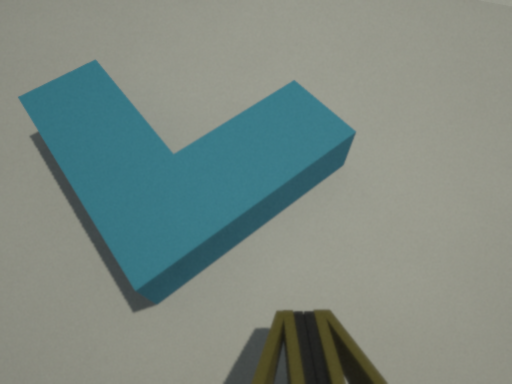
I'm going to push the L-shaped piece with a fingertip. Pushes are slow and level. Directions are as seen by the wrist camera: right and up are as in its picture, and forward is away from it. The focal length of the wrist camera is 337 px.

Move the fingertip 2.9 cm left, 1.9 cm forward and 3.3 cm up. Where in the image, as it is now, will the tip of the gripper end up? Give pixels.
[201, 189]

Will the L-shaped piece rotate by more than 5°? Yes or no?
No
